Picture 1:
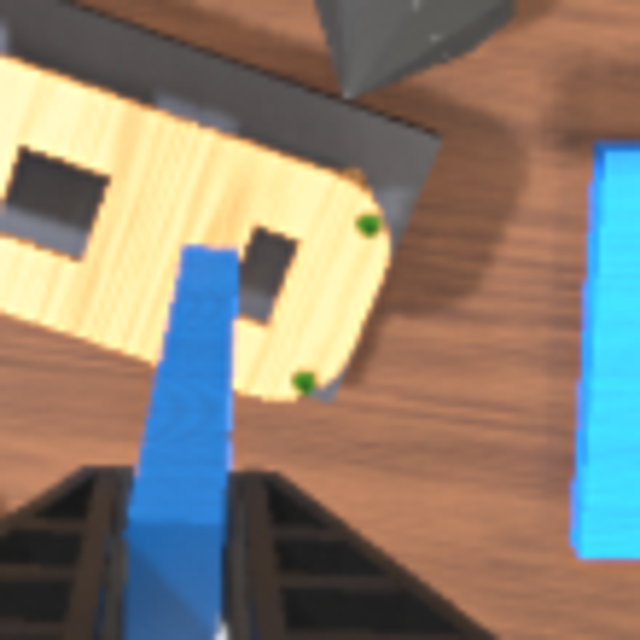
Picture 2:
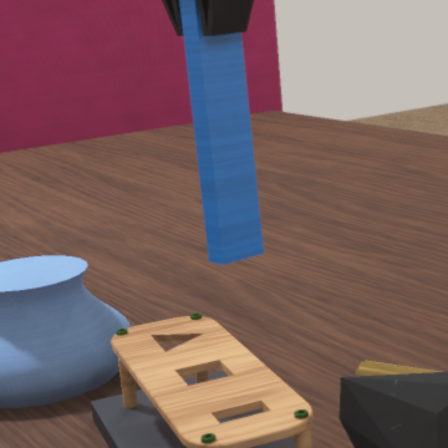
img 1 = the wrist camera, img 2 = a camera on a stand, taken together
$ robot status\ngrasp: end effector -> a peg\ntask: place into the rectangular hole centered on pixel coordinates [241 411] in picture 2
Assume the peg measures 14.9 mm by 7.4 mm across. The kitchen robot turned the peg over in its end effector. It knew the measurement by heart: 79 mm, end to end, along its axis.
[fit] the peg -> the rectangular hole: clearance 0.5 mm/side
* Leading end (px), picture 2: (236, 257)

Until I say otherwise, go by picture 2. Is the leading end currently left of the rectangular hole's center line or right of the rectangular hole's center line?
Right

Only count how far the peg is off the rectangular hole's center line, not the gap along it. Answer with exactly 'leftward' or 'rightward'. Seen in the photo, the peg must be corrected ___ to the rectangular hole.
leftward

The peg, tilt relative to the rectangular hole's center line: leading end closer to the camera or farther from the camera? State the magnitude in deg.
Closer, 2.6°

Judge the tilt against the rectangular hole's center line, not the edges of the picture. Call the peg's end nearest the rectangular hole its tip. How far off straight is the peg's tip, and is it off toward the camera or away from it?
2.6°, toward the camera

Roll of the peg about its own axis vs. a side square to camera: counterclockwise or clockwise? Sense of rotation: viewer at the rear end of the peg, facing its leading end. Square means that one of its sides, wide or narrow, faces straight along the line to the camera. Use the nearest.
Counterclockwise
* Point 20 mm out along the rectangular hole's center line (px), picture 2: (235, 347)
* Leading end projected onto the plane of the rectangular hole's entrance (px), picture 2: (248, 392)

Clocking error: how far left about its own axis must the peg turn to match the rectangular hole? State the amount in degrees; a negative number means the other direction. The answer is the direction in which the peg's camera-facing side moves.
18.0

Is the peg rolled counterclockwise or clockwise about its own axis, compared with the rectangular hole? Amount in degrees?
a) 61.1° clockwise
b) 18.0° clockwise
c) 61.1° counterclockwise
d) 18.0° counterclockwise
d
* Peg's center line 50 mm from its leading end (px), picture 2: (218, 89)
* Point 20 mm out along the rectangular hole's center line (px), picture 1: (267, 318)

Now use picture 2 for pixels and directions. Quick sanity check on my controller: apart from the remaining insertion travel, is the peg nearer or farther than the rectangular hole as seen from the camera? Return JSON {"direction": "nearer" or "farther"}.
{"direction": "farther"}

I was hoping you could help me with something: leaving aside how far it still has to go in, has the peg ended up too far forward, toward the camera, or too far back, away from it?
back
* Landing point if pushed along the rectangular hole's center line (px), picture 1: (206, 214)
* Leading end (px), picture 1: (209, 301)
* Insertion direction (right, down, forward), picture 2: [0.06, 0.97, 0.24]

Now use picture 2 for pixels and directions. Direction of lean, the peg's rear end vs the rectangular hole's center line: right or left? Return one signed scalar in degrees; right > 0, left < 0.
-0.9

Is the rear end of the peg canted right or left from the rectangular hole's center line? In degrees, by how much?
Left, 0.9°
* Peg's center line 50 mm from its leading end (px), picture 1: (190, 456)
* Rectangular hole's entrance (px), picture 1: (261, 277)
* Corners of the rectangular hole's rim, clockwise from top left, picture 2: (210, 412), (261, 400), (271, 410), (220, 423)

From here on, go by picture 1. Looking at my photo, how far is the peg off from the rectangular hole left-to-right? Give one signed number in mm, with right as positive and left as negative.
-8 mm
